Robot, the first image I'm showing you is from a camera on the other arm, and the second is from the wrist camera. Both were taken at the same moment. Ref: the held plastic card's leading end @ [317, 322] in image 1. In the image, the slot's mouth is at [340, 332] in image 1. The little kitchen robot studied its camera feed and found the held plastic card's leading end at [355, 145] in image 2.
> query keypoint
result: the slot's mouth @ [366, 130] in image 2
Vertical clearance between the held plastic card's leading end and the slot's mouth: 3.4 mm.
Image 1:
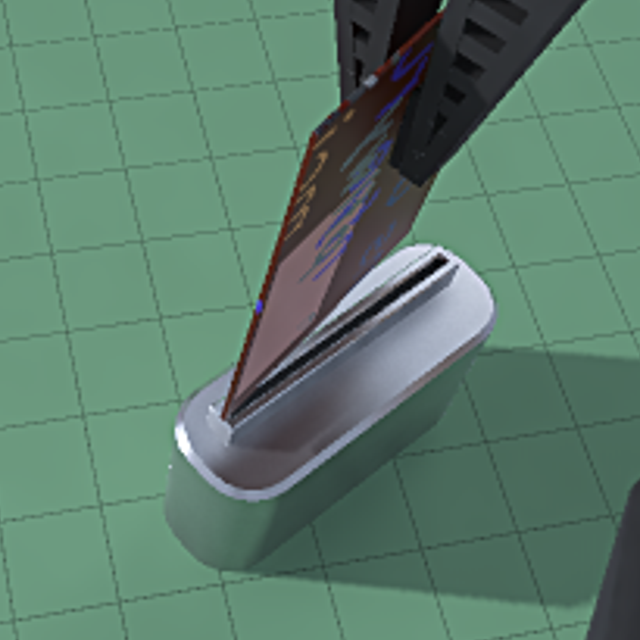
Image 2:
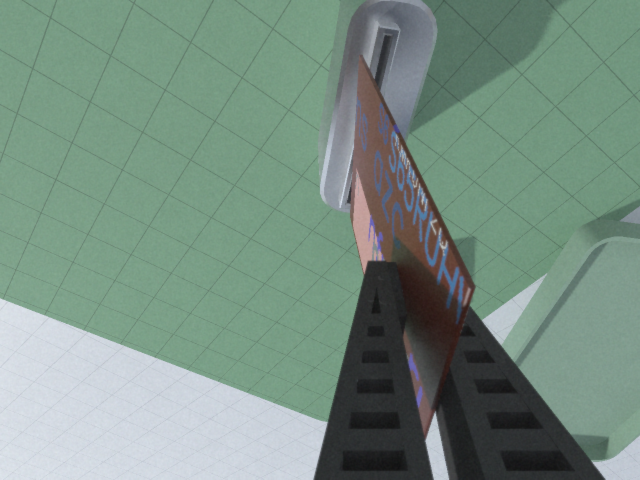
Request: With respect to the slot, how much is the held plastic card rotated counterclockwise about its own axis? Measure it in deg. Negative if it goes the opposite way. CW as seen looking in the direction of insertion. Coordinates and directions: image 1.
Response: 9
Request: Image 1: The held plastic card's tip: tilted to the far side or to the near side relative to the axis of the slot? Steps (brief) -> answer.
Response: If it were straight, the held plastic card would be seen about 33° from end-on
It's seen about 29° from end-on
Its back end leans 33 - 29 = 4° to the near side, so its tip points to the far side
=> Far side
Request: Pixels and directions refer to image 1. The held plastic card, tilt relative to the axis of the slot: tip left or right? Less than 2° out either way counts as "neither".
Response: Left
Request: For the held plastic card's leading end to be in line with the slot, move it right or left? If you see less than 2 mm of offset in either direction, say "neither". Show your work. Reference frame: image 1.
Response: Tip at [317, 322], slot at [340, 332]
Gap along the axis ≈ 3.4 mm
Pushed straight in, it lands at [314, 332]
Its miss has a component of 24.4 px left
Scale that way ≈ 5.38 px/mm
Offset = 24.4 / 5.38 = 4.5 mm
=> Right
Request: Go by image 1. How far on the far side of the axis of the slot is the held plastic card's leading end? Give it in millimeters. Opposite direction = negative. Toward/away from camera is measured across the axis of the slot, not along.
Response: -1.8
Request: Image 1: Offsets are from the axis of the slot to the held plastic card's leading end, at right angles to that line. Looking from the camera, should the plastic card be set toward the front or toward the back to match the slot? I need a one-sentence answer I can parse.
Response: It should be set toward the back.
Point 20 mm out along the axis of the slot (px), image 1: [361, 273]
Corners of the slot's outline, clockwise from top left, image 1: [228, 406], [437, 256], [444, 263], [235, 414]
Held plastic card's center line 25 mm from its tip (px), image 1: [346, 254]
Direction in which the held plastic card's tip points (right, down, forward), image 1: [-0.08, 0.39, 0.92]
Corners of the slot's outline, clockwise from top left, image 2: [384, 37], [390, 38], [352, 203], [346, 202]
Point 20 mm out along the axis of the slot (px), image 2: [373, 161]
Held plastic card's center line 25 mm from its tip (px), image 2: [369, 191]
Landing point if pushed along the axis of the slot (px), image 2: [354, 140]
